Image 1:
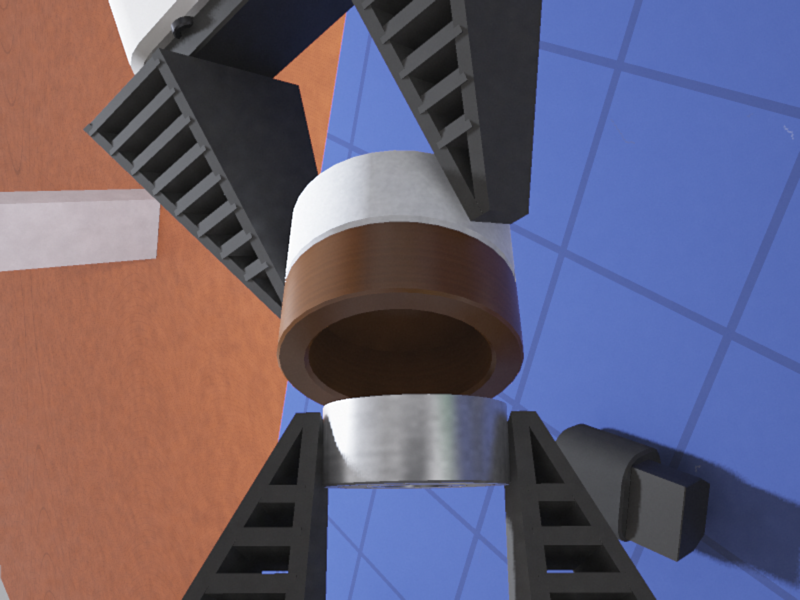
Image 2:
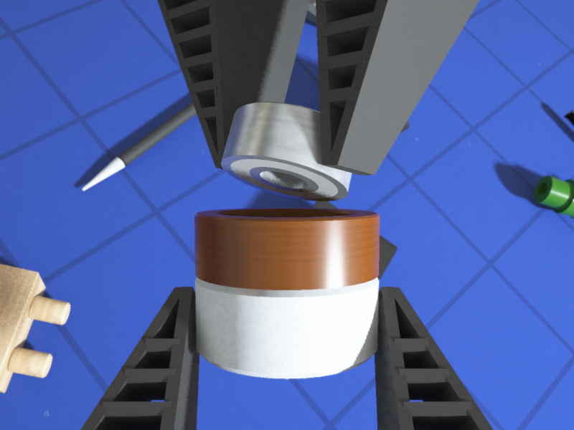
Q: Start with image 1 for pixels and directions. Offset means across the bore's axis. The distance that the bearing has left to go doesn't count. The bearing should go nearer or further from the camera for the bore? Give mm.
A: Nearer, 1.4 mm.
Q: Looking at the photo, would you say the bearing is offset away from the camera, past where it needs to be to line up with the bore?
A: Yes
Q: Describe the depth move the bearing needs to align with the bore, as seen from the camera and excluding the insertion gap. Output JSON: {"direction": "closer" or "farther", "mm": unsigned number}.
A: {"direction": "closer", "mm": 1.4}
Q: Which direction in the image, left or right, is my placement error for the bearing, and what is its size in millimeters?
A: Right, 2.1 mm
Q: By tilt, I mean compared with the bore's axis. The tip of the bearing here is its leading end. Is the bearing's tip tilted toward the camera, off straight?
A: Yes.
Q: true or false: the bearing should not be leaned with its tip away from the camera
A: false
